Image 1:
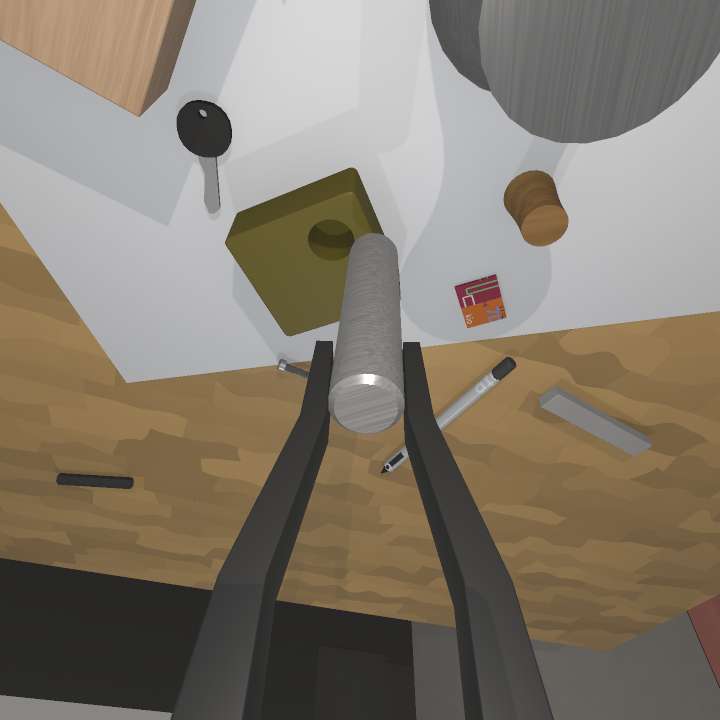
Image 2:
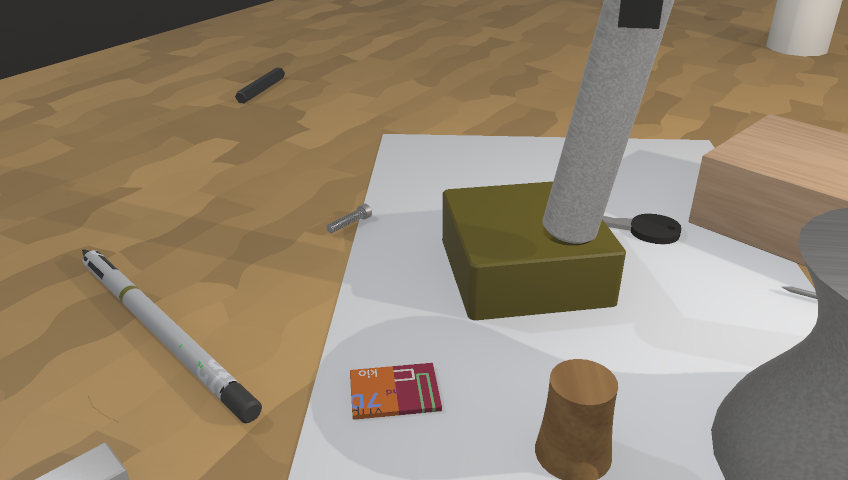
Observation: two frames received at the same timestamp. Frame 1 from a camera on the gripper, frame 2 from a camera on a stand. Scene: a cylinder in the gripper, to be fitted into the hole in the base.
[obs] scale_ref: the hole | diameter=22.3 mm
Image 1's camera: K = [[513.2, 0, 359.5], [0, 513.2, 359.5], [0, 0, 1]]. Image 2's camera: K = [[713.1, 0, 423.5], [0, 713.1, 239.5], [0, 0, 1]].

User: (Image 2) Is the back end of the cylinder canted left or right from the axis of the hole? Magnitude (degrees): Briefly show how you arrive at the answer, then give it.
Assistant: Tip at x=568, y=231
50 mm back along its center line: x=603, y=115
If it were straight, that would be at x=582, y=112
The difference has a component of 21.6 px right
At about 2.81 px/mm, that's 21.6 / 2.81 = 7.7 mm
Its back end leans asin(7.7 / 50) = 9° that way, so its tip points left
=> Right, 9 degrees
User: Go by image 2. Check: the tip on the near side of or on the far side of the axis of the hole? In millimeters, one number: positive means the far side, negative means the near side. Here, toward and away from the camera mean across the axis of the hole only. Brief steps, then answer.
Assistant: Image 2: tip at x=568, y=231, hole at x=568, y=232
Image 1: tip at x=373, y=254, hole at x=331, y=240
Let g be the gap along the axis, d the offset away from image 2's camera, and s the offset to the right in image 2
s ≈ -0.2 mm
In image 2 it looks 0.4 mm out along the axis: 0.87 g + 0.5 d = 0.4
In image 1 it looks 20.3 mm across the axis (right is positive): -0.99 d - 0.15 s = 20.3
Solving: g = 12.2 mm, d = -20.5 mm
=> -20.5
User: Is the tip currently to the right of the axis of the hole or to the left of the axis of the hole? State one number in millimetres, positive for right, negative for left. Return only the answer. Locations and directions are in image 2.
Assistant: -0.2
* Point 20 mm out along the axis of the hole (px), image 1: x=328, y=263
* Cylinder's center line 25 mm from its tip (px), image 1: x=372, y=277
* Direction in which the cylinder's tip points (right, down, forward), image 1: [0.04, -0.56, 0.83]
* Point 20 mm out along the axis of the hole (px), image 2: x=573, y=191
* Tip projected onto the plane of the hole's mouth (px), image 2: x=565, y=257
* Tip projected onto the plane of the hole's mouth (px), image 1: x=373, y=241
